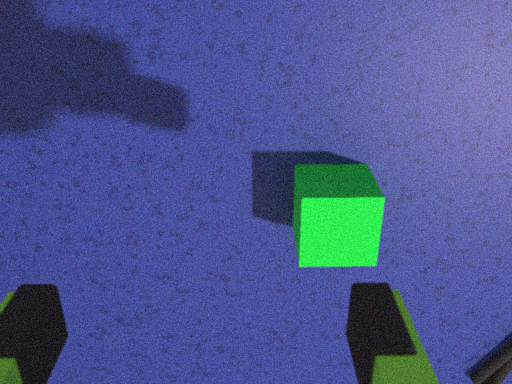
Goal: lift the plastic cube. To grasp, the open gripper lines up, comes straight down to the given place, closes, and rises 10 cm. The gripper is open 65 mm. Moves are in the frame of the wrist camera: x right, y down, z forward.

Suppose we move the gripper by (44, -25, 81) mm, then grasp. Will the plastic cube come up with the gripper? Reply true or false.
true

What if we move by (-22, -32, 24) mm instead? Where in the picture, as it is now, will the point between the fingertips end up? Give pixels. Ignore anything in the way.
(137, 172)

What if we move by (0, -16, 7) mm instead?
(209, 239)

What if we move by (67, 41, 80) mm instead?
(397, 365)

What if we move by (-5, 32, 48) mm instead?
(206, 371)
